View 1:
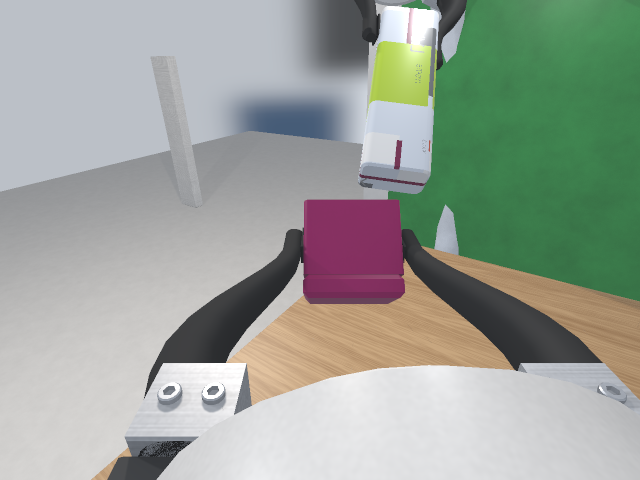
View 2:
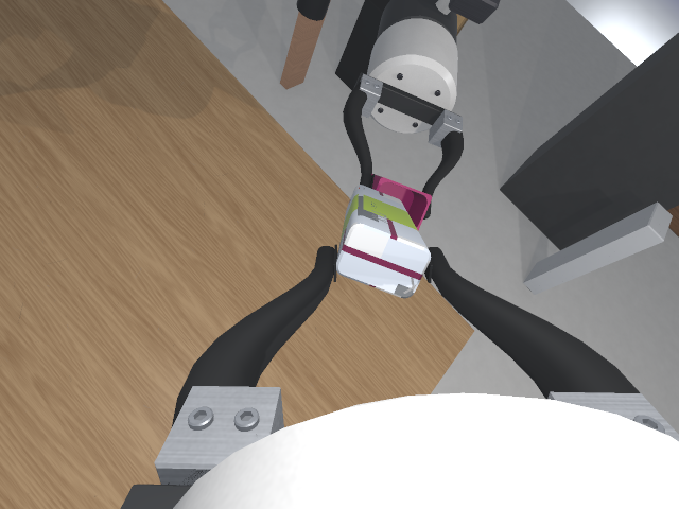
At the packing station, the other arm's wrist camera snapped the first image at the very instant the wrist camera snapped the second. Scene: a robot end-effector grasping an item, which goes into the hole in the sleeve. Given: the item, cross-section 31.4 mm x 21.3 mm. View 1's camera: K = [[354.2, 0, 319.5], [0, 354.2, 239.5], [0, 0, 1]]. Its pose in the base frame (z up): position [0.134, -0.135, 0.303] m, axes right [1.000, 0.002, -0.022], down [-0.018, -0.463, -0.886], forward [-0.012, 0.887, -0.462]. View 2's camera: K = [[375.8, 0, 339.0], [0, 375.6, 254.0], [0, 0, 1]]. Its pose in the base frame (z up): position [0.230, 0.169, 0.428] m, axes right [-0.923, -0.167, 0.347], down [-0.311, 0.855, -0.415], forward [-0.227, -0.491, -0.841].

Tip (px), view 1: (392, 180)
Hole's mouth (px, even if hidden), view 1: (349, 211)
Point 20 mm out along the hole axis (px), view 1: (348, 170)
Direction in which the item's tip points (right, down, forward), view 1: [-0.16, 0.92, -0.36]
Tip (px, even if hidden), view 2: (373, 207)
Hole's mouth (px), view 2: (399, 206)
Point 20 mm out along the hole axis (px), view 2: (408, 211)
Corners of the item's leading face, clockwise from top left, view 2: (357, 184), (401, 201), (389, 230), (346, 213)
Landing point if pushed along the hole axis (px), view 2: (368, 203)
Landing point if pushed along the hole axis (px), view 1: (394, 215)
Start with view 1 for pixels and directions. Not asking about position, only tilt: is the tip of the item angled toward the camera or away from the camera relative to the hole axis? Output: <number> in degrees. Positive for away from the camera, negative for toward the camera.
-7.0
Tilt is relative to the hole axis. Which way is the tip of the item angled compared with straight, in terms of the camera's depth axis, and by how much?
Toward the camera, 7.0°
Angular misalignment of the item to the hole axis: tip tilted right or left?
Left
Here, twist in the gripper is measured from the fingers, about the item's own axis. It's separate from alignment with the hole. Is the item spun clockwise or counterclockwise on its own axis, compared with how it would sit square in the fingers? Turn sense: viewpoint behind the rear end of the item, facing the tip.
Clockwise
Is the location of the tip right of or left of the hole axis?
Right
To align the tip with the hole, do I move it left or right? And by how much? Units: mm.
Left, 19.9 mm
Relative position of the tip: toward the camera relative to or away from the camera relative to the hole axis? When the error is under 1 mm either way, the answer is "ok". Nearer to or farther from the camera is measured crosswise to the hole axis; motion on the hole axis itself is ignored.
Away
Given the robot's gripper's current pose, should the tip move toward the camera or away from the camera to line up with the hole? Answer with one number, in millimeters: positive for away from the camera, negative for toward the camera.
-8.4
